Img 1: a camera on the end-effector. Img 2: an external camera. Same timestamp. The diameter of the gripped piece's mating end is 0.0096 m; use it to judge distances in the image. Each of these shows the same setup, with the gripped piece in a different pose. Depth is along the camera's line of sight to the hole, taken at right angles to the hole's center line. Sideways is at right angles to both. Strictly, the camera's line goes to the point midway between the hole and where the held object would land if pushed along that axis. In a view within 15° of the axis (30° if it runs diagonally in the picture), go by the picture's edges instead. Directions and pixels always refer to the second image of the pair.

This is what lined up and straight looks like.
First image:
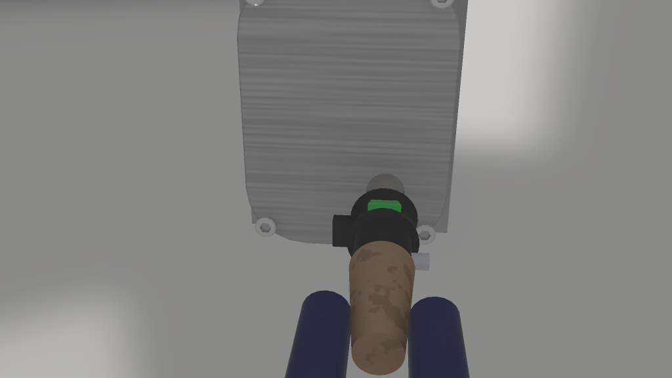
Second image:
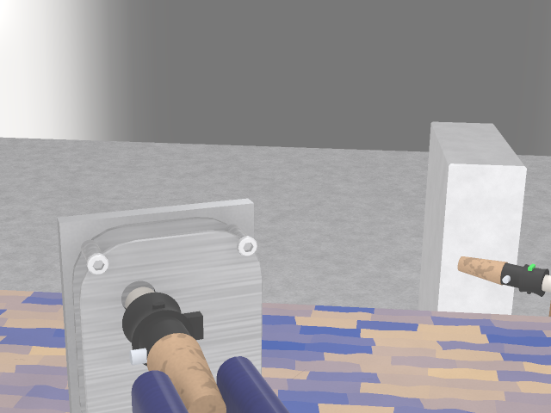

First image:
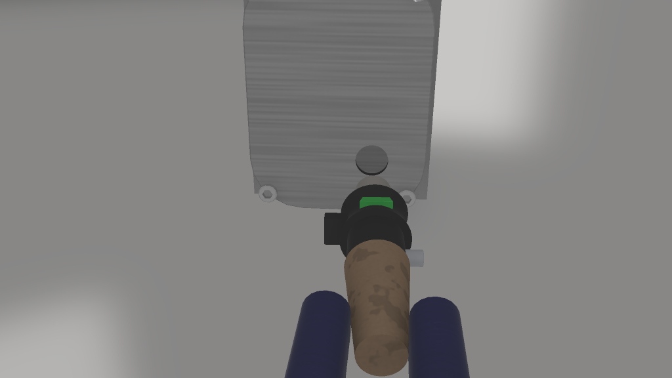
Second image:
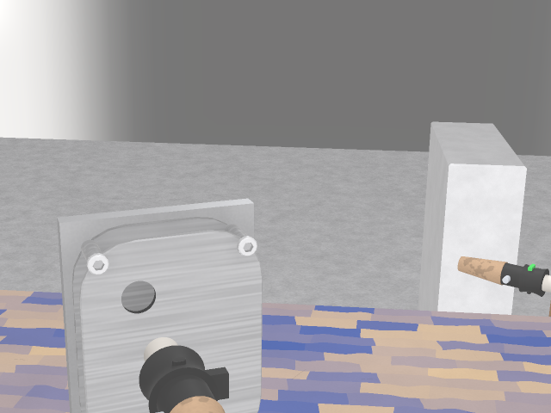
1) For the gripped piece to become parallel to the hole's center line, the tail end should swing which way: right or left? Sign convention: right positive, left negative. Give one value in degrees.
2
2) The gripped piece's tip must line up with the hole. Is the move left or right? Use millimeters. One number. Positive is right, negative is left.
2.2
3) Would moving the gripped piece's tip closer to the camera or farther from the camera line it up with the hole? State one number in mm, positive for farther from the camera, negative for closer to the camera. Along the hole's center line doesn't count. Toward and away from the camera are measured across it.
-2.8
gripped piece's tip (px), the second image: [161, 353]
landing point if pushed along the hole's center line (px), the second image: [136, 308]

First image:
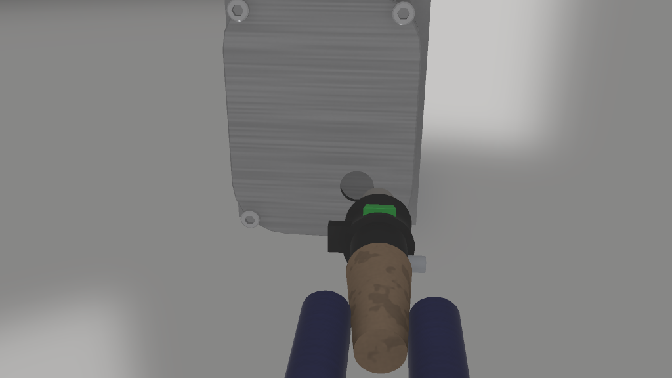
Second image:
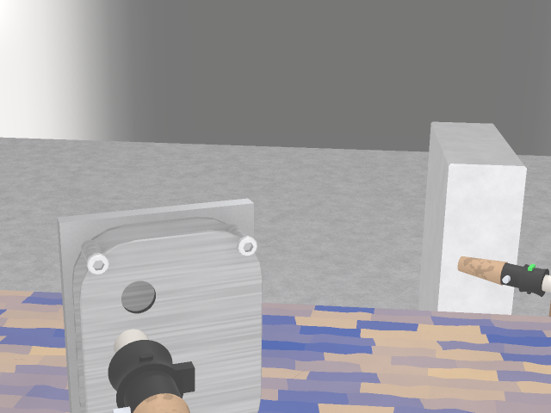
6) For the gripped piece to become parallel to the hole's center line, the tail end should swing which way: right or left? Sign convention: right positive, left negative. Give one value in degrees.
3
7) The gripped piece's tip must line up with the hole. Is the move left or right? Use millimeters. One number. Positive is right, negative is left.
7.9
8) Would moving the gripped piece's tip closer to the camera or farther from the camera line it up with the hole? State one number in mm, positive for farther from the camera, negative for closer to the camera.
-1.4
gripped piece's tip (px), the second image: [131, 344]
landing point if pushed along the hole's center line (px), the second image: [116, 314]

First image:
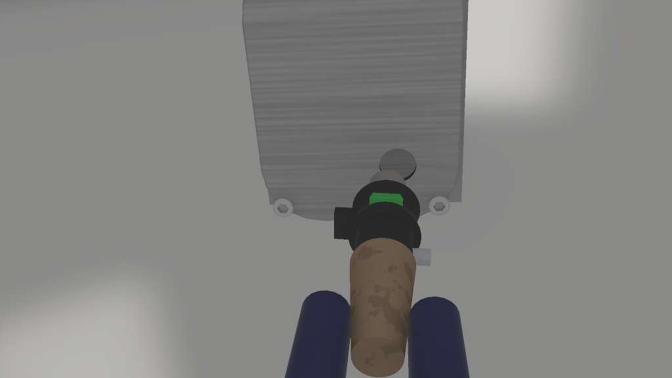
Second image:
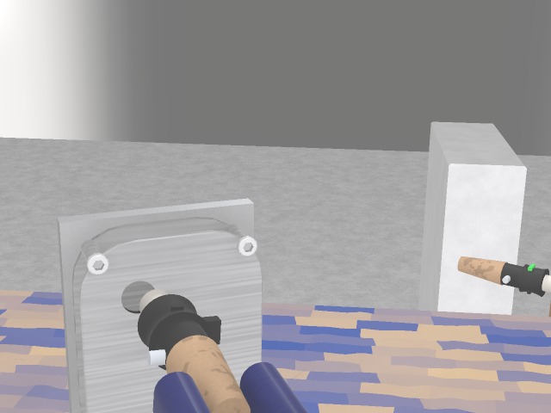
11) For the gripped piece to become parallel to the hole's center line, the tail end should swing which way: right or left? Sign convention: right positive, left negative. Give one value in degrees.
-1
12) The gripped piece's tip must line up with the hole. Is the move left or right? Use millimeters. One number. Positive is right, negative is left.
-3.0
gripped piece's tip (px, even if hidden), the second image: [155, 304]
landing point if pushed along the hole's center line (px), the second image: [147, 292]

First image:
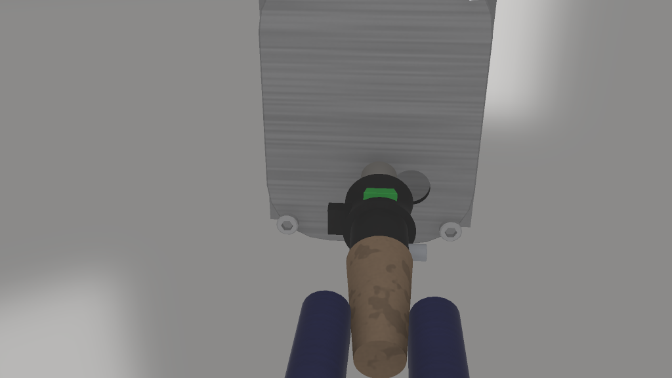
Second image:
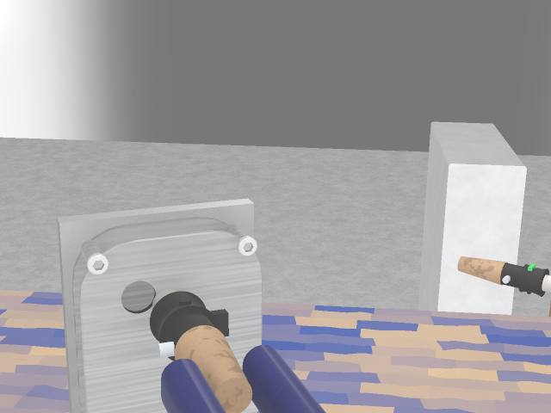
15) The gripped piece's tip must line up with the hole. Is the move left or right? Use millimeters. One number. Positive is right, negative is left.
-6.2
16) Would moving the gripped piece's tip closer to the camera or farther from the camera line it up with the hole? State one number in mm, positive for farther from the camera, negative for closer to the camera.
-6.7
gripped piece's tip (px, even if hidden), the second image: [167, 303]
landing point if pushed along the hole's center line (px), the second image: [167, 303]
